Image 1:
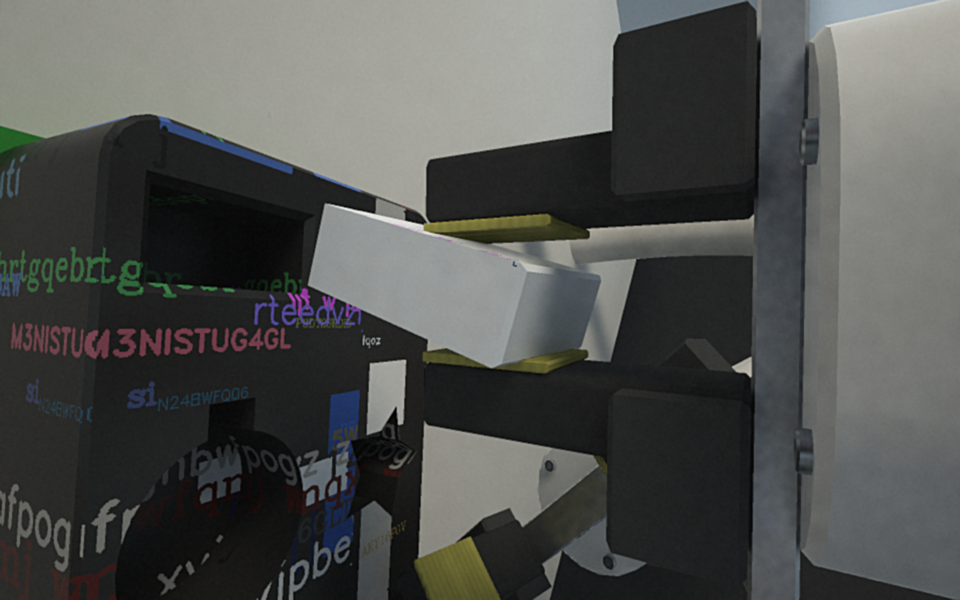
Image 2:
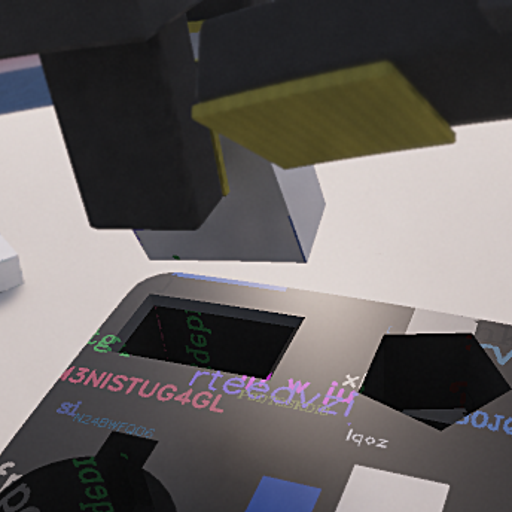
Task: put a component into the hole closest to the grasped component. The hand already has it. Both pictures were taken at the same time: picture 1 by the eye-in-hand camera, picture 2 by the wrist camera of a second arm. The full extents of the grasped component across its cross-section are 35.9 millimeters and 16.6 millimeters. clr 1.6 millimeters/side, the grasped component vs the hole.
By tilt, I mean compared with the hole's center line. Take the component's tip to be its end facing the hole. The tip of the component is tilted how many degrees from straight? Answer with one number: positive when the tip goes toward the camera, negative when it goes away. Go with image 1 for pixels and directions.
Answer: -7°
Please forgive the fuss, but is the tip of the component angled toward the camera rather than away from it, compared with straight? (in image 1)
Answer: No
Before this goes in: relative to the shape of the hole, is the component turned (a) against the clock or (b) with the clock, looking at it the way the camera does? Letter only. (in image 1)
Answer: a
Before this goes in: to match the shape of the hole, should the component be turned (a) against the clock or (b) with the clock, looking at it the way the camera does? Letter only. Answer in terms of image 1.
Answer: b
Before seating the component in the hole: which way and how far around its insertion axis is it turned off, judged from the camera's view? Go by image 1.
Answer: counterclockwise 3°
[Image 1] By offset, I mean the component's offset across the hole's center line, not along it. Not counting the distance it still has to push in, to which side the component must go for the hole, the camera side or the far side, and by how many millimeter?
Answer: To the camera side, 12.5 mm.
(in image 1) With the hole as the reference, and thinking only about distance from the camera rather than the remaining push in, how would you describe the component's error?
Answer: Further from the camera than the target
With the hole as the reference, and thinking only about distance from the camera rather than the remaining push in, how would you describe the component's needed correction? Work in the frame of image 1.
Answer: Closer to the camera
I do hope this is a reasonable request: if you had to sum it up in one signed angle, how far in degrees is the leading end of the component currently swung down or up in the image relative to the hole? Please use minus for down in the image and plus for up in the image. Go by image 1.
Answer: +15°
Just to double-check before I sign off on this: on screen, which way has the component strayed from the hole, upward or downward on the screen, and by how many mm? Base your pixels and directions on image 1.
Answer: Downward, 2.4 mm
